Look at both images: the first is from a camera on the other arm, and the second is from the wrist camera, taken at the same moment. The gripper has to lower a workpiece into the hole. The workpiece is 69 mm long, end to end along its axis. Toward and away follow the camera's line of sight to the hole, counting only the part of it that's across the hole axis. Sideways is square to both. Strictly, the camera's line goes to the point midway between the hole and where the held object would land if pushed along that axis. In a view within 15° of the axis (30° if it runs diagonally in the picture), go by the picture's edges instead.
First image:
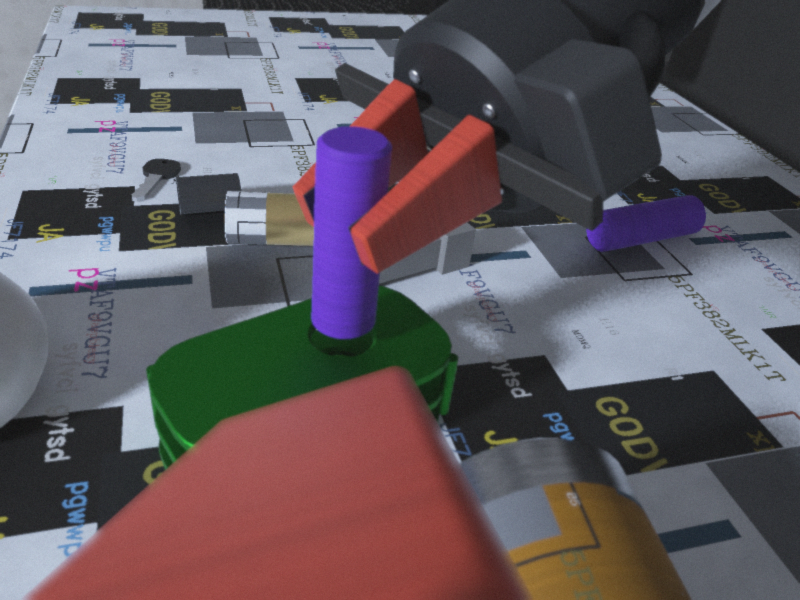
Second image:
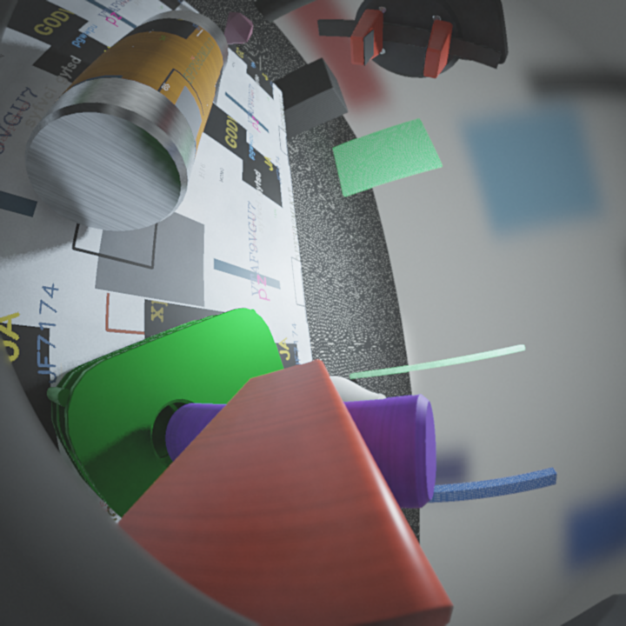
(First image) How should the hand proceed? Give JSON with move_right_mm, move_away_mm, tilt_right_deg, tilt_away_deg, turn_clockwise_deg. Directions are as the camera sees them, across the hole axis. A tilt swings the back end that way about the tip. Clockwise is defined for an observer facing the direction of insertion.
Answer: {"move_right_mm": 0.0, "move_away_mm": 0.0, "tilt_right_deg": 0, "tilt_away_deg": 0, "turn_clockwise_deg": 0}

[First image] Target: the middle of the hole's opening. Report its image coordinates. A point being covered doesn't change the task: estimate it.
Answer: (342, 334)

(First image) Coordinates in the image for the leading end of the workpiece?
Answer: (343, 321)

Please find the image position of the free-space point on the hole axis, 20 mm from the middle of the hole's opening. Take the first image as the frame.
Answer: (345, 289)

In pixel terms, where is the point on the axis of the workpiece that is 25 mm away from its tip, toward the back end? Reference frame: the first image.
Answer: (347, 262)

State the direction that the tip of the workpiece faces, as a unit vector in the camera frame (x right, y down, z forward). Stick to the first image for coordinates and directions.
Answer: [-0.10, 0.81, 0.58]

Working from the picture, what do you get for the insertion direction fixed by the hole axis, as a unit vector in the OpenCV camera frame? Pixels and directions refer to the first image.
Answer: [-0.10, 0.81, 0.58]

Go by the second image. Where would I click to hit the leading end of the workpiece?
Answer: (192, 437)

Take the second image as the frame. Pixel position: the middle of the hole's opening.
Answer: (182, 435)

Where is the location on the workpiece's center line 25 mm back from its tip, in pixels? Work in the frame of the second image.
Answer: (250, 446)

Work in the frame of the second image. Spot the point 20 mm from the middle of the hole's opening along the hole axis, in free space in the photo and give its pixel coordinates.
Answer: (222, 442)

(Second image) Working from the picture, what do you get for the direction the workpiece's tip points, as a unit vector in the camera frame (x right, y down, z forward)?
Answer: [-0.87, 0.19, 0.45]

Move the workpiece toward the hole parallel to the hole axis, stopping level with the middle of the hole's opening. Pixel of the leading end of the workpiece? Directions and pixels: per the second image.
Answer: (182, 435)

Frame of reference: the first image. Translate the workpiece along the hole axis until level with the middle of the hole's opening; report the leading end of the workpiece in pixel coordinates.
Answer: (342, 334)
